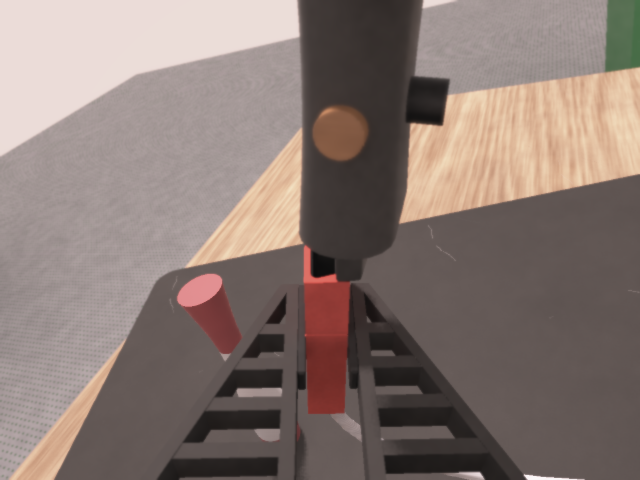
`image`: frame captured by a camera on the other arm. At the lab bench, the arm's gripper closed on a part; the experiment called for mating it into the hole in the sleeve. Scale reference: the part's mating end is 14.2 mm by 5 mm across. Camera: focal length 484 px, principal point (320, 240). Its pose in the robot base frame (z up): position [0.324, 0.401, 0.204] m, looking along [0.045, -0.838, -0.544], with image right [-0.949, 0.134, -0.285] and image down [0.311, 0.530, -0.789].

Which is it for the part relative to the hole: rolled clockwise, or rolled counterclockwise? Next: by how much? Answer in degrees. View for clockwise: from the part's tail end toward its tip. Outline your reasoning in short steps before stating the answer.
Across its tip, its midline runs from (343, 261) to (365, 264)
Matched to the hole, that would run from (342, 263) to (365, 262)
So it's rolled about 16° clockwise
Answer: 16° clockwise
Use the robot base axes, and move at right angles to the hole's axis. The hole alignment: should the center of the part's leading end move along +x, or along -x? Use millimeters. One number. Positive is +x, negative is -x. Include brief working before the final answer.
Move right ≈ -6.1 mm, along [-0.94, 0.18, -0.28]
Move farther from the camera ≈ 2.8 mm, along [-0.19, -0.98, -0.01]
x: -6.1 × -0.94 + 2.8 × -0.19 = 5.2 mm
Answer: 5.2
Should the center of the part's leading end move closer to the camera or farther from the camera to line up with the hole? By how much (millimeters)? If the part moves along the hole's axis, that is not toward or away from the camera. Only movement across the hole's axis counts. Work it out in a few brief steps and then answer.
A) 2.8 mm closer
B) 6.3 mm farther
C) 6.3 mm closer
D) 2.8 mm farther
Tip at (354, 263), hole at (325, 254)
Gap along the axis ≈ 0.1 mm
Pushed straight in, it lands at (354, 263)
Its miss has a component of 8.0 px closer to the camera
Scale that way ≈ 2.84 px/mm
Offset = 8.0 / 2.84 = 2.8 mm
Answer: D
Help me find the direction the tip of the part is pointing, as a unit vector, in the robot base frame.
[0.28, -0.04, -0.96]
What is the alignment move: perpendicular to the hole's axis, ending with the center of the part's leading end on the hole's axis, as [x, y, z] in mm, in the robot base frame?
[5.2, -3.9, 1.7]
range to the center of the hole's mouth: 10.4 cm
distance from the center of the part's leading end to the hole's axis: 6.7 mm
